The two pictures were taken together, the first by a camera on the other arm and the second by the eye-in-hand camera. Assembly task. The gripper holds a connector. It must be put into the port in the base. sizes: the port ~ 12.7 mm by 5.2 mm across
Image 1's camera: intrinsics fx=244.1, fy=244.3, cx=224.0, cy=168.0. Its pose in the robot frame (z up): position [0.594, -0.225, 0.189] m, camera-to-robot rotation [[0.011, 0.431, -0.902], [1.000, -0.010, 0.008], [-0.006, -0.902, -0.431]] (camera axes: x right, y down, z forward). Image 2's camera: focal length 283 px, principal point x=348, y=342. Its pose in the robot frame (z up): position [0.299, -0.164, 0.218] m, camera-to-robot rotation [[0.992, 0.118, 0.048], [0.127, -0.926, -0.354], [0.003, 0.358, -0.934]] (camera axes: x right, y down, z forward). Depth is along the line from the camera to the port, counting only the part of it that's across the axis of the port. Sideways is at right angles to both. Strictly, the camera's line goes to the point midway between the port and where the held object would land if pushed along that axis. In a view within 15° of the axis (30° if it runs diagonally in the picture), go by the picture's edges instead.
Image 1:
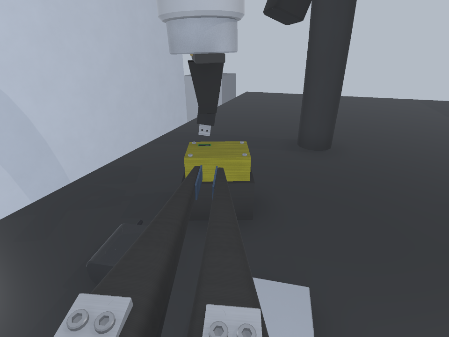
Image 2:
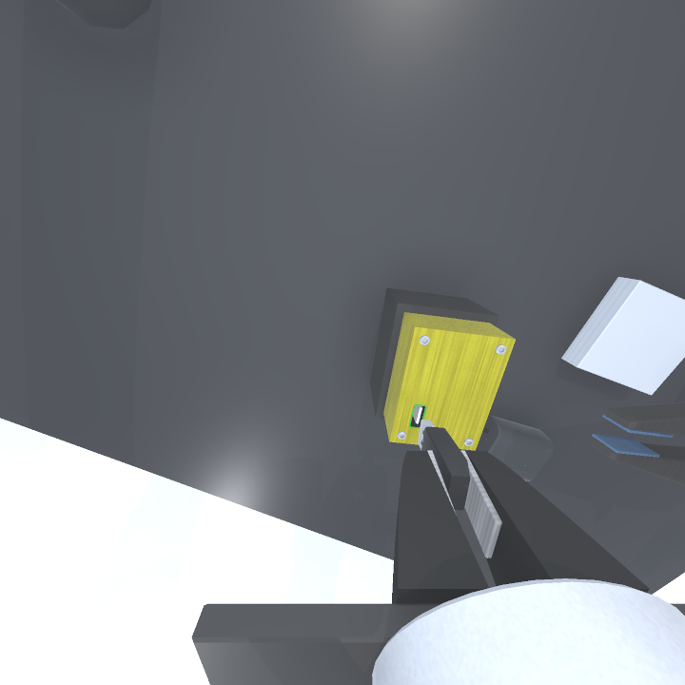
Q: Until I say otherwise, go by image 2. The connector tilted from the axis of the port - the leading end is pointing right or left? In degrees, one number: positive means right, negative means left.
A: -4

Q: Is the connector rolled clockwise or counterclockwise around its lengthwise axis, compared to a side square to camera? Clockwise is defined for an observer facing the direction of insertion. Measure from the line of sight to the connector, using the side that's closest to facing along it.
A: clockwise

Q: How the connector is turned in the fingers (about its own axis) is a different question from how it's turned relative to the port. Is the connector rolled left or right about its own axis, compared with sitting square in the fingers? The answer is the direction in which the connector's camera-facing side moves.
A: right

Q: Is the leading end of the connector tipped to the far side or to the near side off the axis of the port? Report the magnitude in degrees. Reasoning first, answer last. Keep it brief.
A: If it were straight, the connector would be seen about 41° from end-on
It's seen about 33° from end-on
Its back end leans 41 - 33 = 8° to the near side, so its leading end points to the far side
So: far side, 8°

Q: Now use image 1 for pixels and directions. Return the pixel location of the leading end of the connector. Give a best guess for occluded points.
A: x=204, y=134

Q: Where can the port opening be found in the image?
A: x=204, y=145

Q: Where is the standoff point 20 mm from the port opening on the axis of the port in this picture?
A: x=203, y=127

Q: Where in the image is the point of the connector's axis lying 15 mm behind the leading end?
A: x=205, y=121

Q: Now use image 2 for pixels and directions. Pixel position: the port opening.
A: x=417, y=416

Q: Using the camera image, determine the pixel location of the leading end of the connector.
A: x=424, y=431

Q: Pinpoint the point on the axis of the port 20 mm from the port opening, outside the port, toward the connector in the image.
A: x=428, y=444

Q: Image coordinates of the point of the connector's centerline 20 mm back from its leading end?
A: x=438, y=457

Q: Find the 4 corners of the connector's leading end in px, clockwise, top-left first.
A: x=421, y=419, x=430, y=419, x=426, y=443, x=417, y=442

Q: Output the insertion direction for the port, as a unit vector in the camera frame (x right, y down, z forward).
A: [0.00, -0.36, 0.93]

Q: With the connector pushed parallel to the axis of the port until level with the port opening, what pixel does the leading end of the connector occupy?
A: x=418, y=416

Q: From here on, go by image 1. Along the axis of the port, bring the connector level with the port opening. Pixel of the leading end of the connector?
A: x=204, y=145
